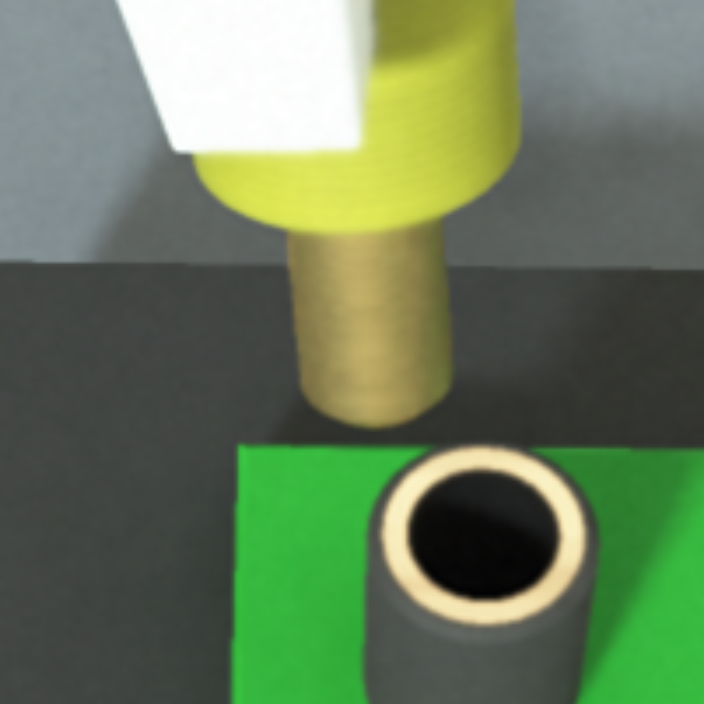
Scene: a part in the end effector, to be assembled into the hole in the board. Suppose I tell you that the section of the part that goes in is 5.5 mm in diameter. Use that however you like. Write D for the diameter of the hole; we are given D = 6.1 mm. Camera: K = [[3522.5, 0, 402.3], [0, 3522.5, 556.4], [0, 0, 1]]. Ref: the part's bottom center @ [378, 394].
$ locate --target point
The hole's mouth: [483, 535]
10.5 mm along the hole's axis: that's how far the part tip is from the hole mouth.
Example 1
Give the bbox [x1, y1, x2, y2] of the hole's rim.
[406, 468, 561, 603]
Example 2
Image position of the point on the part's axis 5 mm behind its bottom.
[369, 282]
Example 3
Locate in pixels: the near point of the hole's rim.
[480, 603]
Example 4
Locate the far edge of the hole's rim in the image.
[486, 467]
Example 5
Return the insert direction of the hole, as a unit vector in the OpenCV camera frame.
[-0.02, 0.49, 0.87]
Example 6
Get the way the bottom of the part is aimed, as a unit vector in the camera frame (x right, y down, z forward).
[0.06, 0.77, 0.64]
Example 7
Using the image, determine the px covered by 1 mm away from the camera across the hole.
22.3
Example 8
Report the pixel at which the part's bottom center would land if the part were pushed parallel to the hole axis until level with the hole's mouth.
[374, 537]
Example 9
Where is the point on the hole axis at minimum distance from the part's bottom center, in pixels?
[495, 392]
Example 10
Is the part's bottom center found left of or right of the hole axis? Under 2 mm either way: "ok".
Left
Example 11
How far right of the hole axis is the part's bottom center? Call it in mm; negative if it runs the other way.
-4.2
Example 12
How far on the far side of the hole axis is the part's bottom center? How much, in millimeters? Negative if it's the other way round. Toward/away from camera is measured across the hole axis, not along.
-0.4
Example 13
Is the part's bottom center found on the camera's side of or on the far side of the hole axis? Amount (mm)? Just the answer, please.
0.4 mm to the camera's side
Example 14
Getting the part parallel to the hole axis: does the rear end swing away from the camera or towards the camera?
Towards
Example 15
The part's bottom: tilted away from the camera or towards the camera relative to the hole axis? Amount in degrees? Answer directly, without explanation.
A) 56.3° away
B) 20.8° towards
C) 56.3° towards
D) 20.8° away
B
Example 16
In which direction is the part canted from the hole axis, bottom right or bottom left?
Right
